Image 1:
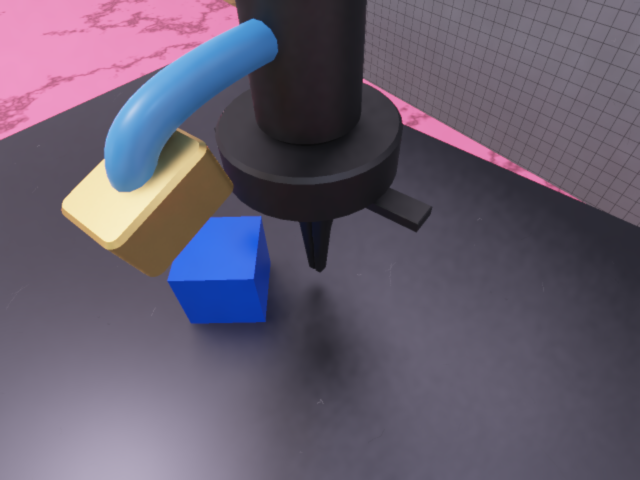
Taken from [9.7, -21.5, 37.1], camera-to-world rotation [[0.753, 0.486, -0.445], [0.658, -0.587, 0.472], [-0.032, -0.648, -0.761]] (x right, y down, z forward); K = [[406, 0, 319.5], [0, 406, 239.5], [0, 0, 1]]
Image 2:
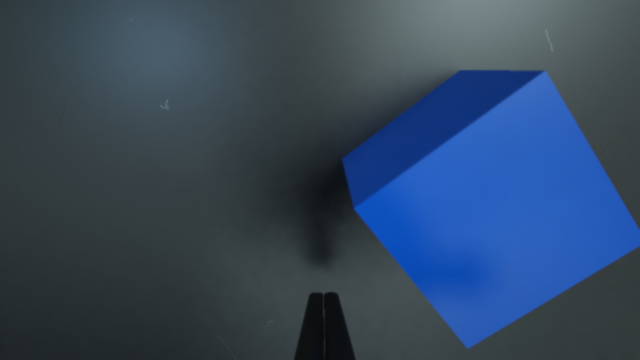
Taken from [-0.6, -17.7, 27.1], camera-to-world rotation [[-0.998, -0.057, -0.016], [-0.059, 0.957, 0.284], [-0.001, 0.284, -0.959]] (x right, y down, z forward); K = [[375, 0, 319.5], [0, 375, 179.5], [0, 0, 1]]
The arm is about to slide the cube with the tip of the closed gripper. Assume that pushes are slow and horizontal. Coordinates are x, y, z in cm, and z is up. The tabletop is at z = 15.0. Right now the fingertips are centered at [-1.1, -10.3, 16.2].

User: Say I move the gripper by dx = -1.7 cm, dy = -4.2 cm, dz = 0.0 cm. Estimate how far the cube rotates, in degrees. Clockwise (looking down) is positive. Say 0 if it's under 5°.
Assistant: 21

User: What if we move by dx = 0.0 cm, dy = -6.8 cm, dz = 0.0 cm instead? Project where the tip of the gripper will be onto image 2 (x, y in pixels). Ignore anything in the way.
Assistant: [338, 90]
